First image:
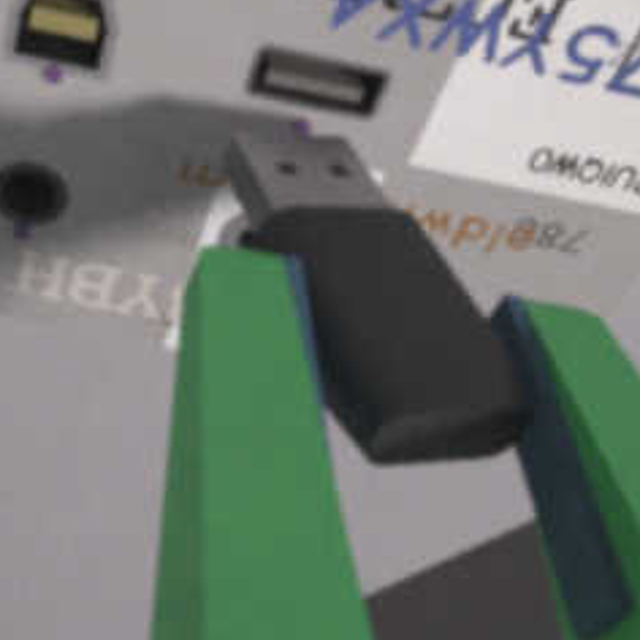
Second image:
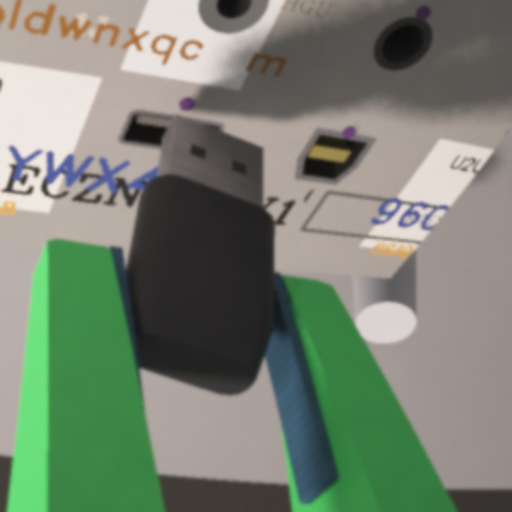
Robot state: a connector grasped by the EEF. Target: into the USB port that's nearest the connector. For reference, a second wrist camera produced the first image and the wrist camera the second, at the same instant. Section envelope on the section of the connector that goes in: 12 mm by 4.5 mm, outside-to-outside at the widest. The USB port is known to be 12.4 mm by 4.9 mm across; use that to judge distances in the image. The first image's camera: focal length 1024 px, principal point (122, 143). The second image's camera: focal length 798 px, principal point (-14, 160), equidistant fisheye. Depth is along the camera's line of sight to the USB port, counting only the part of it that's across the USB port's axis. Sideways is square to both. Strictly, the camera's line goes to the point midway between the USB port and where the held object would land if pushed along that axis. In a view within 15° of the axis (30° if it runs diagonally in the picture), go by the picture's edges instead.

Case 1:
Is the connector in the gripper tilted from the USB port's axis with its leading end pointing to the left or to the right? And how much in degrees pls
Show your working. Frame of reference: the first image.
Leading end at (283, 151)
30 mm back along its center line: (429, 401)
If it were straight, that would be at (313, 394)
The difference has a component of 115.3 px to the right
At about 14.19 px/mm, that's 115.3 / 14.19 = 8.1 mm
Its back end leans asin(8.1 / 30) = 16° that way, so its leading end points to the left
=> Left, 16°
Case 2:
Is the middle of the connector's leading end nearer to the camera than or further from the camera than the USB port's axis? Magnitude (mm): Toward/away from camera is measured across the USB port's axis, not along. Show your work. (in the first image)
The first image: leading end at (283, 151), USB port at (317, 83)
The second image: leading end at (213, 142), USB port at (172, 133)
Let g be the gap along the axis, d the offset away from the first image's camera, and s the offset to the right in the first image
s ≈ -4.2 mm
In the first image it looks 5.7 mm out along the axis: 0.53 g + 0.85 d + 0.03 s = 5.7
In the second image it looks 2.5 mm out along the axis: 0.71 g - 0.7 d - 0.09 s = 2.5
Solving: g = 6.0 mm, d = 3.1 mm
=> Further, 3.1 mm
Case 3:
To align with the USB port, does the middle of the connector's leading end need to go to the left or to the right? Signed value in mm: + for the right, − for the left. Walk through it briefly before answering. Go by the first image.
Leading end at (283, 151), USB port at (317, 83)
Gap along the axis ≈ 6.1 mm
Pushed straight in, it lands at (278, 116)
Its miss has a component of 43.5 px to the left
Scale that way ≈ 10.28 px/mm
Offset = 43.5 / 10.28 = 4.2 mm
=> 4.2
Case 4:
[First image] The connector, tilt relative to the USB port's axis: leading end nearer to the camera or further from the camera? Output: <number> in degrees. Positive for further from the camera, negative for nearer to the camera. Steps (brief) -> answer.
If it were straight, the connector would be seen about 36° from end-on
It's seen about 44° from end-on
Its back end leans 44 - 36 = 8° further from the camera, so its leading end points nearer to the camera
=> -8
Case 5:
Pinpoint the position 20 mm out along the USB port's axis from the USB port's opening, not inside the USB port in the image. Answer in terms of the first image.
(341, 211)
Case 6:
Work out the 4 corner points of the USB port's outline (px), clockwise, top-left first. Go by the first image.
(263, 48), (387, 75), (369, 116), (249, 90)
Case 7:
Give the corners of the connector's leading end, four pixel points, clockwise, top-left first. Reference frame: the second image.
(175, 112), (265, 146), (249, 171), (161, 138)
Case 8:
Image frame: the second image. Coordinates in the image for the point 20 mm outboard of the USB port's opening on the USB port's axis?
(204, 253)
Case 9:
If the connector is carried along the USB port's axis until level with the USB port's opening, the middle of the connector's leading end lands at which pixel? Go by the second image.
(202, 109)
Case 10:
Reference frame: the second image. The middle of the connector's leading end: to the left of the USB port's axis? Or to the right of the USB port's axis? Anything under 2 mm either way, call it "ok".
Right
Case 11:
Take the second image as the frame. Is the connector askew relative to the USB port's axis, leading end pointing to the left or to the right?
Right
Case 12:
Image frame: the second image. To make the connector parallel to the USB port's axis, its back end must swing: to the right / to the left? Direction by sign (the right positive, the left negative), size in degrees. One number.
14
